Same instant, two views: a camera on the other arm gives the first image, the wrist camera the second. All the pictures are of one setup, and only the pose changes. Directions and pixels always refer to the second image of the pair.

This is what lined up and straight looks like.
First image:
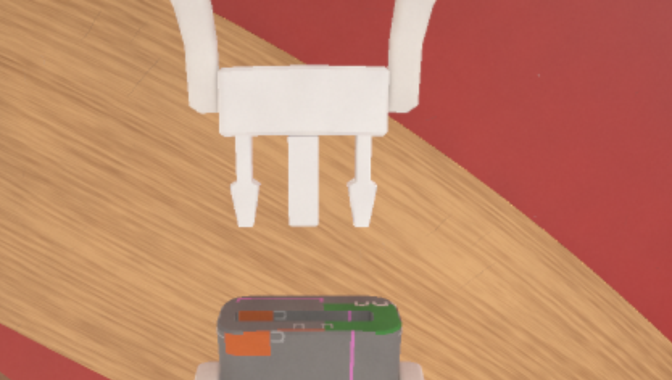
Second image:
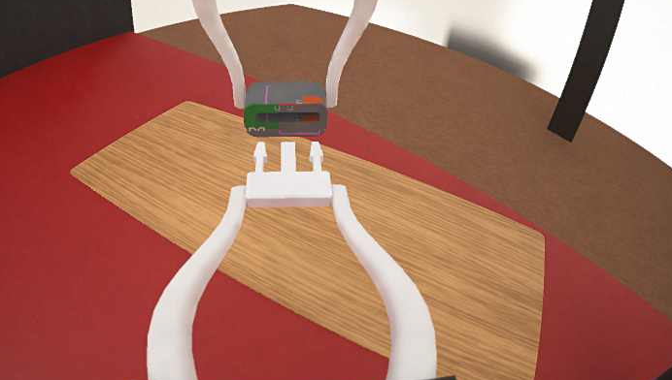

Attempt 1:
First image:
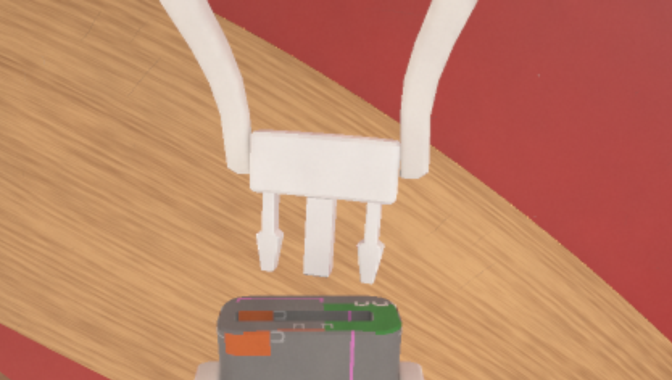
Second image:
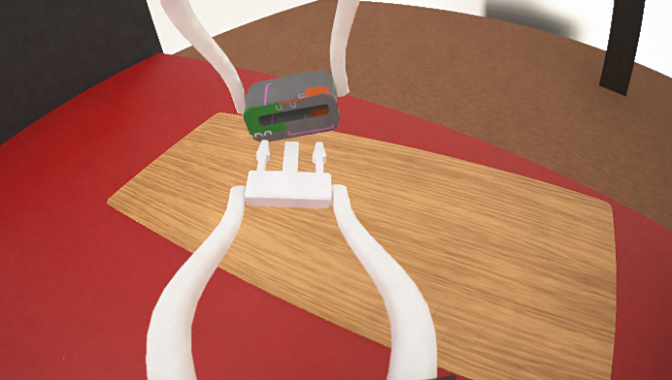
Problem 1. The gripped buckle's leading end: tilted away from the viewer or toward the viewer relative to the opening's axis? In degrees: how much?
1° toward
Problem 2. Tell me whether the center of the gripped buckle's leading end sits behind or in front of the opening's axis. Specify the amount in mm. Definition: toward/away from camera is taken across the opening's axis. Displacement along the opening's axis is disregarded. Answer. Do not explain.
15 mm behind
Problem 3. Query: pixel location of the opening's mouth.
(293, 115)
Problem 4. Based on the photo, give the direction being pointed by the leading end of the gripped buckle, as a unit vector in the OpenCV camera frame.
[0.03, -0.78, 0.62]
